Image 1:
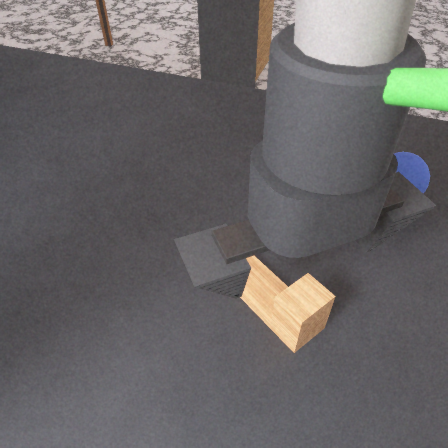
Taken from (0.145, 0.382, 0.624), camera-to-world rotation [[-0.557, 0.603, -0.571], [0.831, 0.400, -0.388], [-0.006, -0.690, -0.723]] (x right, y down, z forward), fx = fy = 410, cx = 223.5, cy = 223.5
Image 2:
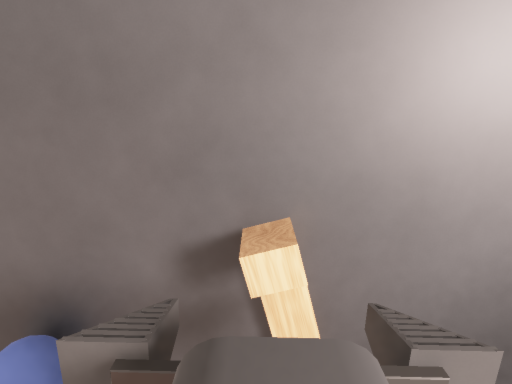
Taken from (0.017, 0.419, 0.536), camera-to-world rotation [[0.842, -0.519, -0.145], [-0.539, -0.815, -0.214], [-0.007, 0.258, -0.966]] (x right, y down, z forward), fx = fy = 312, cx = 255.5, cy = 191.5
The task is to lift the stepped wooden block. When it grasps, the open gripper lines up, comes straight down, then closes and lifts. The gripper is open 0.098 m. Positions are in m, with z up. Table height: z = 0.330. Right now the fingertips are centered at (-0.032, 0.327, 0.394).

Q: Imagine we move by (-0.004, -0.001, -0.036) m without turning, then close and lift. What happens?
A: It's held firmly, and lifts cleanly.

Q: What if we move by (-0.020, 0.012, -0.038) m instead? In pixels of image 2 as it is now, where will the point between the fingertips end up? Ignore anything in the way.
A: (233, 276)

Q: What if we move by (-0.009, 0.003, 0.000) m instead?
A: (254, 318)

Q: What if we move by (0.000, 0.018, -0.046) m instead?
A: (254, 249)

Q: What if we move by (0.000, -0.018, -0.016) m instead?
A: (288, 320)

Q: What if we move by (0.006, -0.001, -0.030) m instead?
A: (279, 280)

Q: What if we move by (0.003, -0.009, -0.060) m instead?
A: (279, 268)

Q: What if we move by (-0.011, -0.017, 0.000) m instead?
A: (271, 346)

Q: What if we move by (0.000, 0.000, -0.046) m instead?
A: (269, 270)
